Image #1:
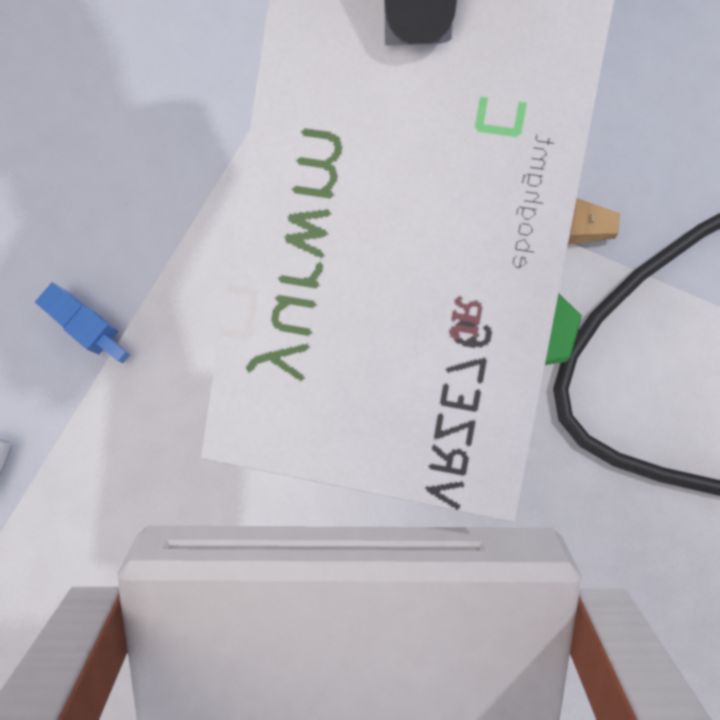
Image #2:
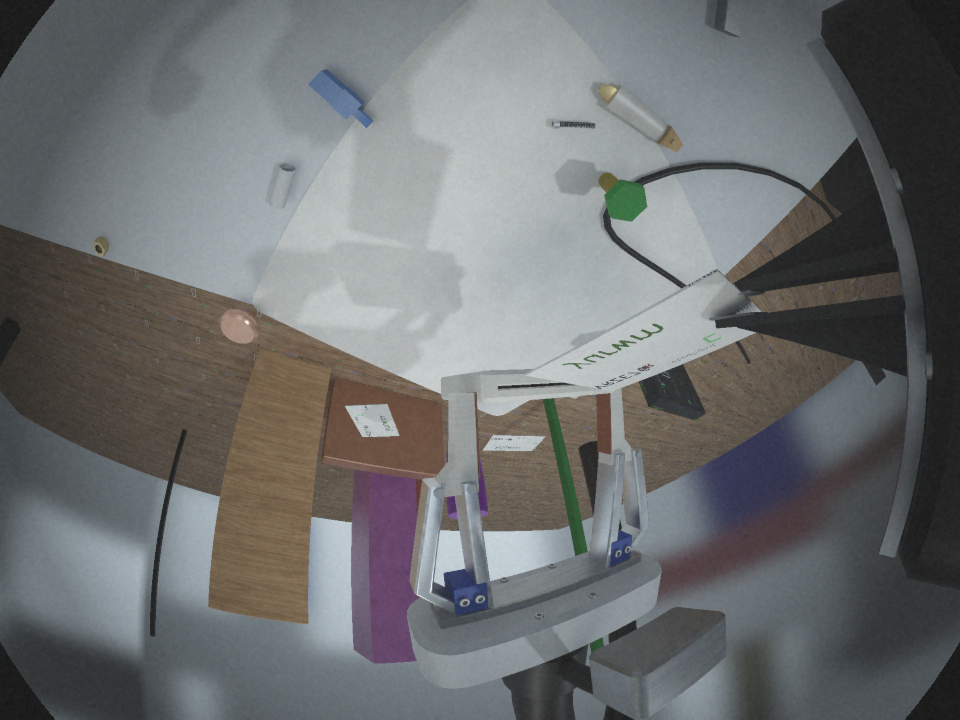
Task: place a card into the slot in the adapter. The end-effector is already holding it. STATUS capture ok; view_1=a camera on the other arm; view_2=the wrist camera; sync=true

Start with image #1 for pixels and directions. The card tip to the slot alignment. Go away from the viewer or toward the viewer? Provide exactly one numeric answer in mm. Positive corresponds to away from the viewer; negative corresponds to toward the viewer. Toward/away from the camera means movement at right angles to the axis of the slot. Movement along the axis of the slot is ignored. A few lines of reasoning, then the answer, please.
Image #1: leading end at [353, 489], slot at [324, 545]
Image #2: leading end at [573, 383], slot at [550, 384]
Let g be the gap along the axis, d the offset away from image #1's camera, and s the offset to the right in image #1
s ≈ 4.9 mm
In image #1 it looks 8.9 mm out along the axis: 0.8 g + 0.59 d - 0.02 s = 8.9
In image #2 it looks 0.0 mm across the axis (down is positive): -1.0 d - 0.03 s = 0.0
Solving: g = 11.4 mm, d = -0.1 mm
=> +0.1
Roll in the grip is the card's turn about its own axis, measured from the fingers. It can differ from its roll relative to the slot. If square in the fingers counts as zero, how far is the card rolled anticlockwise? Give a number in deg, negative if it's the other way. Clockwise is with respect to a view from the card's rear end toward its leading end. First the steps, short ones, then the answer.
Across its leading end, its midline runs from [209, 459] to [505, 520]
Square in the fingers, that would run from [199, 471] to [496, 506]
So it's rolled about 16° clockwise
=> -16
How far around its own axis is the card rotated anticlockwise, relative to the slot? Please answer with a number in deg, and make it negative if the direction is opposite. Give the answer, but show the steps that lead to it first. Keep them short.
Across its leading end, its midline runs from [209, 459] to [505, 520]
Matched to the slot, that would run from [202, 466] to [501, 511]
So it's rolled about 9° clockwise
=> -9
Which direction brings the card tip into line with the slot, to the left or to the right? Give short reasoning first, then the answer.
Leading end at [353, 489], slot at [324, 545]
Gap along the axis ≈ 11.3 mm
Pushed straight in, it lands at [352, 545]
Its miss has a component of 28.1 px to the right
Scale that way ≈ 5.73 px/mm
Offset = 28.1 / 5.73 = 4.9 mm
=> left
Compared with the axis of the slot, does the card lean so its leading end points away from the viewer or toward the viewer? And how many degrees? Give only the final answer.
toward, 14°
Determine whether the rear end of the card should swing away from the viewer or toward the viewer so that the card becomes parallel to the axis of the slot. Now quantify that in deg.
toward, 14°
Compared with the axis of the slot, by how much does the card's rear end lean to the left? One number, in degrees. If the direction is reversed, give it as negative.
-9
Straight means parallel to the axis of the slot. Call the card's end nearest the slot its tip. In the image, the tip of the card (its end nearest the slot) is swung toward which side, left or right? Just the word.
left
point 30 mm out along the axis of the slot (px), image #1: [323, 386]
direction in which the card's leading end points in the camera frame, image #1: [-0.16, 0.98, 0.08]
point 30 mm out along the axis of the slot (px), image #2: [590, 382]
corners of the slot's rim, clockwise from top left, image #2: [500, 385], [593, 380], [593, 383], [500, 388]
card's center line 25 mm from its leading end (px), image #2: [614, 365]
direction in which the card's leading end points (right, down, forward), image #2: [-0.47, 0.33, 0.82]
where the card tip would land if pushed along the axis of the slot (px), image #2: [559, 384]
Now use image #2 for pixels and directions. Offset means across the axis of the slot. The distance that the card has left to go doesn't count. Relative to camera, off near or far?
Far
